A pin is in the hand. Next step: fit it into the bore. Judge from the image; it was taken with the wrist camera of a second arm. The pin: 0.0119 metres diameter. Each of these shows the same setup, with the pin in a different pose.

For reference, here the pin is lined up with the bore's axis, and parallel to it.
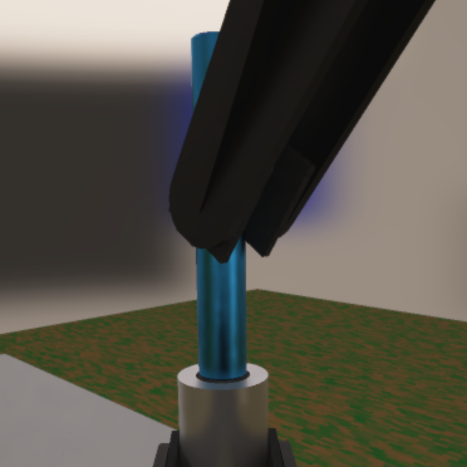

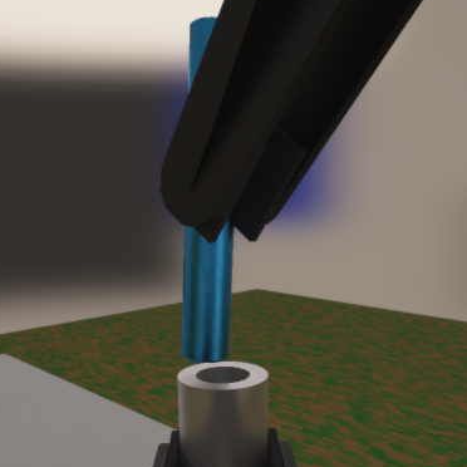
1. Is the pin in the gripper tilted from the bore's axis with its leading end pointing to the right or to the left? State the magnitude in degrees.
3° left
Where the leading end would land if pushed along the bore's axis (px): (205, 373)
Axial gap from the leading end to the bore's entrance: 4.1 mm

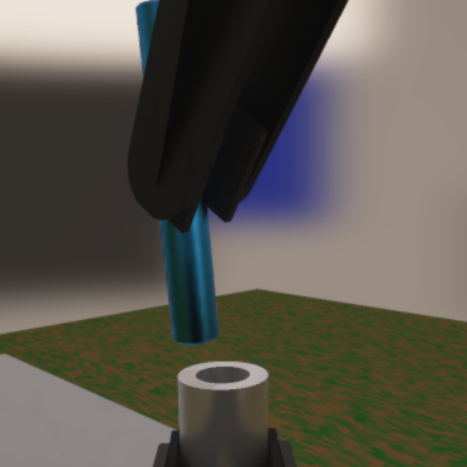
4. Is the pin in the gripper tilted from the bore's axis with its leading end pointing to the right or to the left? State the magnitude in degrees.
4° right
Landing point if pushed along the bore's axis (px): (196, 366)
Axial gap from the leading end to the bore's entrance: 7.7 mm

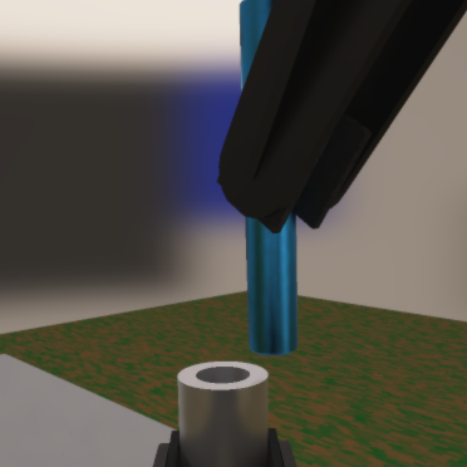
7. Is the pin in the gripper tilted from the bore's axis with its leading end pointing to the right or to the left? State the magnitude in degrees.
1° right
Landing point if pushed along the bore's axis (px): (273, 376)
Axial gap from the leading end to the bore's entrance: 6.8 mm

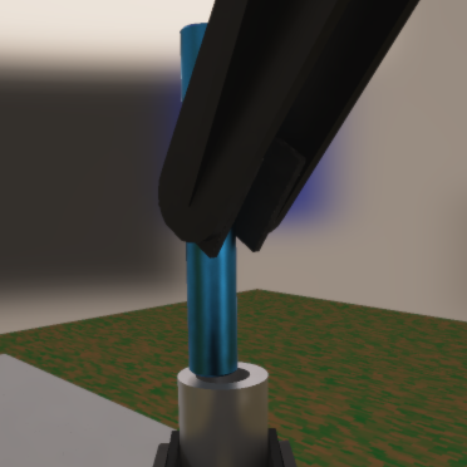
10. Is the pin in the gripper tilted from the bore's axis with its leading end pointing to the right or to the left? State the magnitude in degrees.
0°
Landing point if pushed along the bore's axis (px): (213, 376)
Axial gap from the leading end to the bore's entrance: 1.5 mm

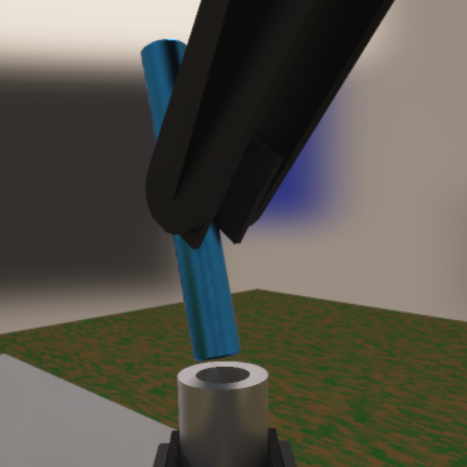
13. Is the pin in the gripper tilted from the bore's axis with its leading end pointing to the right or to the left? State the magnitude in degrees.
9° right
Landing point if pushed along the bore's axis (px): (218, 371)
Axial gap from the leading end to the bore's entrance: 3.9 mm

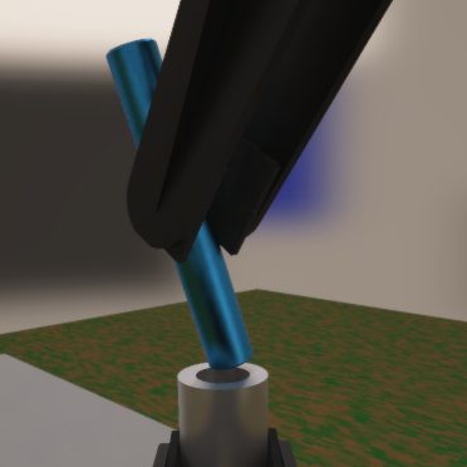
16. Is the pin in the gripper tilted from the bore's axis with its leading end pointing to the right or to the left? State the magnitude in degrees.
16° right
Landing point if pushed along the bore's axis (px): (231, 367)
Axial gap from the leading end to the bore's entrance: 1.7 mm

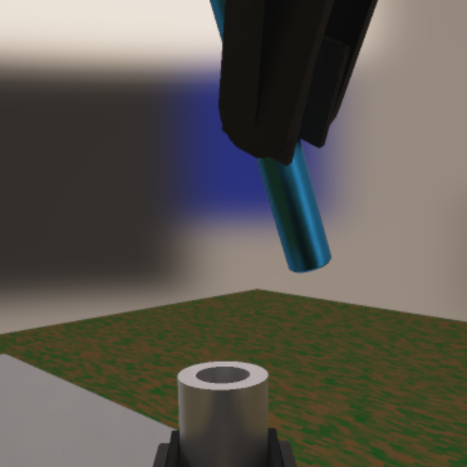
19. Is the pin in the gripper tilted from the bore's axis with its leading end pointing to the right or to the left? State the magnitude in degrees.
16° right
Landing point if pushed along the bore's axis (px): (309, 353)
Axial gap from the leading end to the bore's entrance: 24.6 mm
